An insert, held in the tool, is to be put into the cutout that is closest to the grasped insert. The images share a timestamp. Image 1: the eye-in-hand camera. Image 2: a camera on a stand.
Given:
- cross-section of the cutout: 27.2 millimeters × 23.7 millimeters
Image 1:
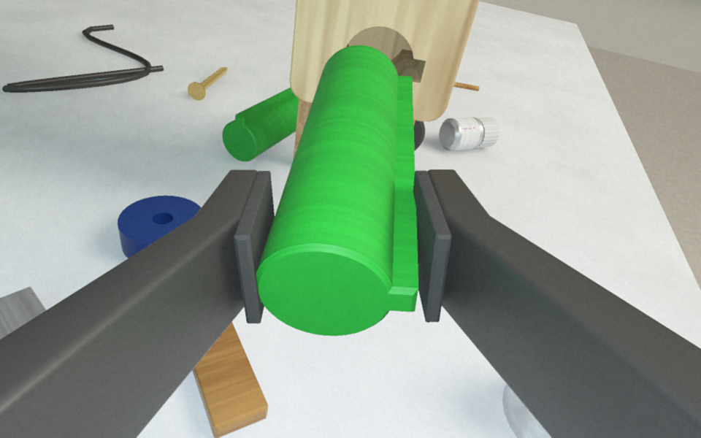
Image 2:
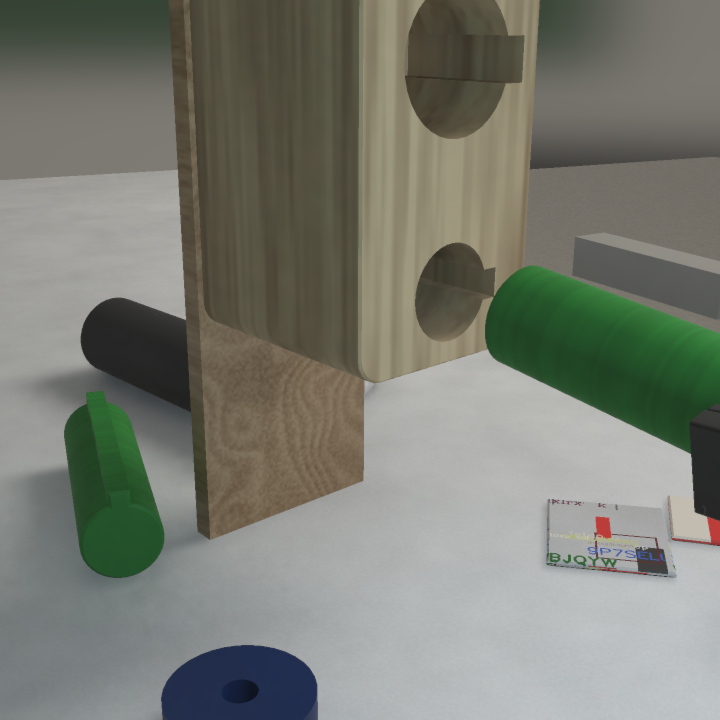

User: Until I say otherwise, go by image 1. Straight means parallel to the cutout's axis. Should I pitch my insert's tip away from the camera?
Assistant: Yes.
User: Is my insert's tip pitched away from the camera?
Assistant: No.
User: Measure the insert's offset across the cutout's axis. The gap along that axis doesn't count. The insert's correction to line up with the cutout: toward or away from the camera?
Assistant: Away
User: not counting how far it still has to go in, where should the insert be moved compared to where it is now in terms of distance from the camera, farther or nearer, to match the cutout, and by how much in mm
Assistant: farther, 2.5 mm
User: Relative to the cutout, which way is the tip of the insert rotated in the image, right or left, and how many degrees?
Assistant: Right, 3 degrees
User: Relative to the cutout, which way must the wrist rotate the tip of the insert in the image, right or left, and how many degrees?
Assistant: Left, 3 degrees
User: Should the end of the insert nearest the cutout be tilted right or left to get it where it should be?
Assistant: left
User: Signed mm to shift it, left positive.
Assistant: -5.4 mm
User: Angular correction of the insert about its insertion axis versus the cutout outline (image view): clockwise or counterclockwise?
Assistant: clockwise
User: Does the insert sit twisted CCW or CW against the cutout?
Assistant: It sits twisted 9° CCW.
